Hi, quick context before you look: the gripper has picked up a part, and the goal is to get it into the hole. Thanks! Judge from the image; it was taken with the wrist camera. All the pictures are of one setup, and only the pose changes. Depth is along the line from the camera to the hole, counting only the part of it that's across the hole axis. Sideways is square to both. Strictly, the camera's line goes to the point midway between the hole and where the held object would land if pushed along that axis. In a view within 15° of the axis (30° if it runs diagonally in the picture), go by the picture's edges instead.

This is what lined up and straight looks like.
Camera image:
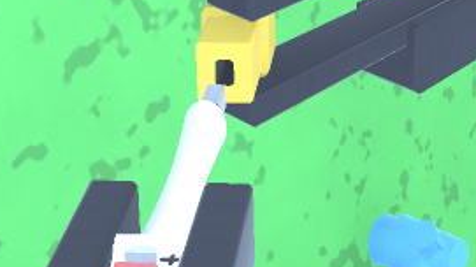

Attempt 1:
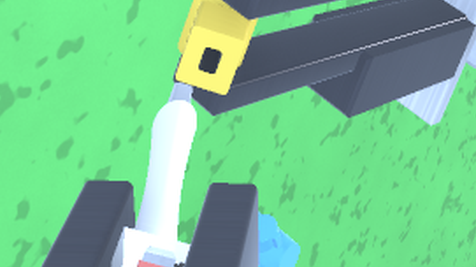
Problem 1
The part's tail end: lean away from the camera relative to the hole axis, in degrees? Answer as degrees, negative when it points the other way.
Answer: -1.9
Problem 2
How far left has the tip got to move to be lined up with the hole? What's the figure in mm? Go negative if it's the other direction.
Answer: -3

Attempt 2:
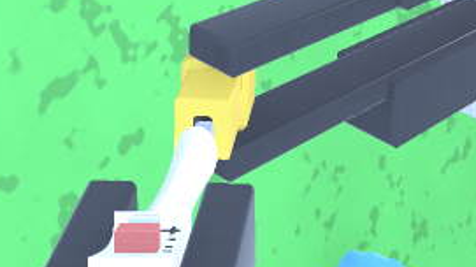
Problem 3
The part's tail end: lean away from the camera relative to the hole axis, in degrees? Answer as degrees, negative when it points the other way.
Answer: -11.6
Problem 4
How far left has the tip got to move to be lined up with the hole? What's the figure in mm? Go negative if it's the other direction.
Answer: 1
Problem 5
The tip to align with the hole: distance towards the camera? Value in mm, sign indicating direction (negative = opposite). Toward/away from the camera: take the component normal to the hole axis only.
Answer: -3

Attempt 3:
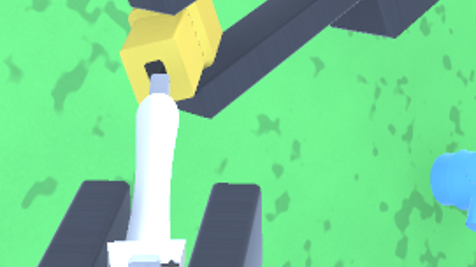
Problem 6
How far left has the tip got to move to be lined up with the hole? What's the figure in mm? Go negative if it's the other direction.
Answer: 1
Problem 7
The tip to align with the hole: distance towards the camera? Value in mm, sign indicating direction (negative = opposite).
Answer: 1
